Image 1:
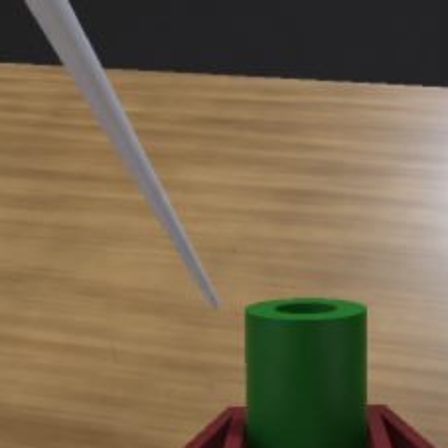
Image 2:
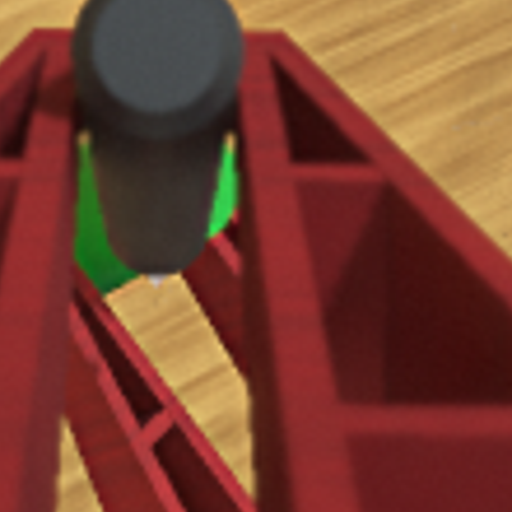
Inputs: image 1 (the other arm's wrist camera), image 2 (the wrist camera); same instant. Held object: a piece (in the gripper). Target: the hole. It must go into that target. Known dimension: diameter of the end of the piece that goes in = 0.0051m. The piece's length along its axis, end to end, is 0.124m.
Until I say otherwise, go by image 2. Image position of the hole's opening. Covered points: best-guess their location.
(174, 171)
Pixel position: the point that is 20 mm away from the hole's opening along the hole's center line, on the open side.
(284, 104)
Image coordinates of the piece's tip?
(156, 280)
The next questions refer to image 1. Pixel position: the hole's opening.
(305, 308)
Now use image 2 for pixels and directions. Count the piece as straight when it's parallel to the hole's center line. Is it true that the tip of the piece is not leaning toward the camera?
Yes
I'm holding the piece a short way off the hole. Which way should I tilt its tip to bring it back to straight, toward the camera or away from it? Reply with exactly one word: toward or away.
toward
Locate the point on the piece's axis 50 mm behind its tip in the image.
(156, 223)
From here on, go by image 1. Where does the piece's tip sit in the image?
(216, 306)
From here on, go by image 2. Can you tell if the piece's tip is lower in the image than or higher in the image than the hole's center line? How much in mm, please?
lower, 7.6 mm
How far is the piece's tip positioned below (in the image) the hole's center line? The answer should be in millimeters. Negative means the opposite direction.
7.6
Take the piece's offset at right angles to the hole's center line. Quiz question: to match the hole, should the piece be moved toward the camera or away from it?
Away from it
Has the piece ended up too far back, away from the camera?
No
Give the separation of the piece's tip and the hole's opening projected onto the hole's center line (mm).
1.4 mm
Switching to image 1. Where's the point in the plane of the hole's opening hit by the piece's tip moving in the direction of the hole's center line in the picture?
(216, 319)
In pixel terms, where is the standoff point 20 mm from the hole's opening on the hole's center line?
(303, 128)
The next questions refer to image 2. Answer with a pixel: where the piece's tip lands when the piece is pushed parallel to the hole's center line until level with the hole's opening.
(149, 283)
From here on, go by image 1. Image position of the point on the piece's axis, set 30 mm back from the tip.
(82, 64)
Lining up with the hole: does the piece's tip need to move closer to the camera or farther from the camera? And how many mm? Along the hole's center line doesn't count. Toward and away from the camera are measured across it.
farther, 5.9 mm
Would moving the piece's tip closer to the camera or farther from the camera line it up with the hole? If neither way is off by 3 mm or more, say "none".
farther
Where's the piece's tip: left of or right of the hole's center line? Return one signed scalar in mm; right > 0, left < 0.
-9.6
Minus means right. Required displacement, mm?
-9.6 mm
